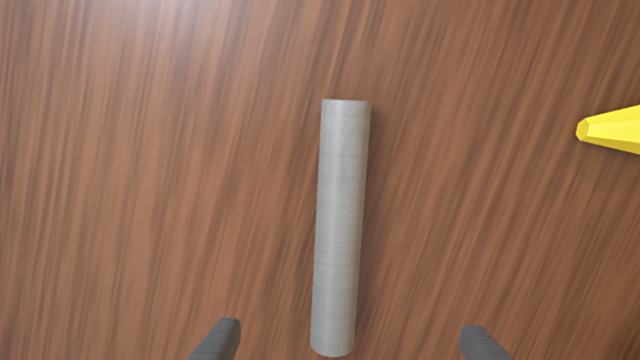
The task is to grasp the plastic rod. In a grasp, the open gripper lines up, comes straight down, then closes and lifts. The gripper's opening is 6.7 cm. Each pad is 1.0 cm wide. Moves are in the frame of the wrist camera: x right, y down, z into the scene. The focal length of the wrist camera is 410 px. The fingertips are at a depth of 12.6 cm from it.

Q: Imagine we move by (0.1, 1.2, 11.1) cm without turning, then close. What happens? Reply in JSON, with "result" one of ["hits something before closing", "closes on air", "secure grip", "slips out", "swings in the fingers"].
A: {"result": "secure grip"}

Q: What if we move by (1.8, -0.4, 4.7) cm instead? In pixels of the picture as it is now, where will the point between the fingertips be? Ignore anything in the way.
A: (383, 281)

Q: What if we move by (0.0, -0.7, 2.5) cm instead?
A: (344, 289)

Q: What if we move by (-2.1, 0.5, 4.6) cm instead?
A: (291, 303)

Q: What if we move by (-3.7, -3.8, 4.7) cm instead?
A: (253, 202)
